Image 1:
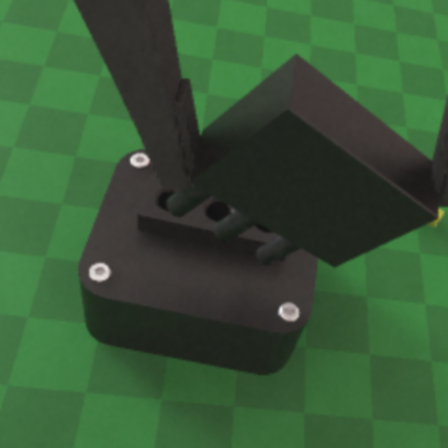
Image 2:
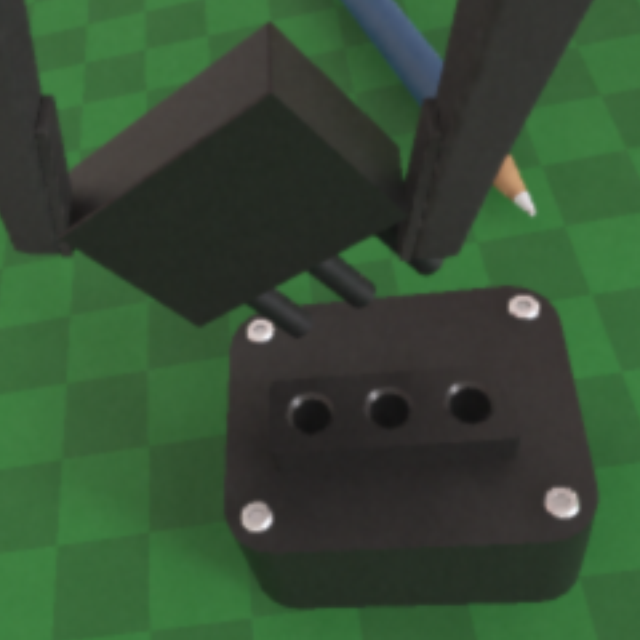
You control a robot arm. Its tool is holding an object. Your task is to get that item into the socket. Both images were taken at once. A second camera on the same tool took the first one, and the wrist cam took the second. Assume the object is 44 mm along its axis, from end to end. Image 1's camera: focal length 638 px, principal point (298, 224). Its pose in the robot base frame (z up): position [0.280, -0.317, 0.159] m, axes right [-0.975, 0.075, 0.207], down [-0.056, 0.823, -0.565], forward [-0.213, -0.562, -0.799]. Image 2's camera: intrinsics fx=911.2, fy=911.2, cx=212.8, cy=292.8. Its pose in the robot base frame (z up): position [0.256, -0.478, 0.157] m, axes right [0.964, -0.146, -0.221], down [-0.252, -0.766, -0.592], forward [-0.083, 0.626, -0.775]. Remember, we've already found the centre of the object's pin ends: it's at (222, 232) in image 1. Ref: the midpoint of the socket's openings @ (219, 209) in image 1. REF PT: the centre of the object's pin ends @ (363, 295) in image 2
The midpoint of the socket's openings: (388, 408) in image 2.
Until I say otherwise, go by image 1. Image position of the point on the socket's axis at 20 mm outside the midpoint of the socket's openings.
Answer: (229, 156)

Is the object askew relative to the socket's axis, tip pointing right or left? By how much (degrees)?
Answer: Left, 30.4 degrees

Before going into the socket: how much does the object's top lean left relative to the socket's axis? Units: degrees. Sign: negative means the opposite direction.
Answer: -30.4

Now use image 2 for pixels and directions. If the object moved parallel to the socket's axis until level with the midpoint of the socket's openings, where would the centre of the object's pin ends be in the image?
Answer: (369, 334)

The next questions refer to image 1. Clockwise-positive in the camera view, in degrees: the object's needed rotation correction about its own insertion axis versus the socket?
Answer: 1.5°

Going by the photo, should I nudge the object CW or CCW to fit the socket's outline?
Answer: Nudge it 1.5° CW.

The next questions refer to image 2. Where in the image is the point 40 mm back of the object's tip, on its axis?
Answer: (178, 151)

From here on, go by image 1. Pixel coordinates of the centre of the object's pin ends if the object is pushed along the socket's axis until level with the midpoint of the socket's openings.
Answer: (217, 258)

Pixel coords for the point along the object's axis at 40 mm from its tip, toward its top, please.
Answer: (356, 149)

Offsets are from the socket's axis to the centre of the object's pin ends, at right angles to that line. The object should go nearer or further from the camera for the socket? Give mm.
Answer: Further, 14 mm.

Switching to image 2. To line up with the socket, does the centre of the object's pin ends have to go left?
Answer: No
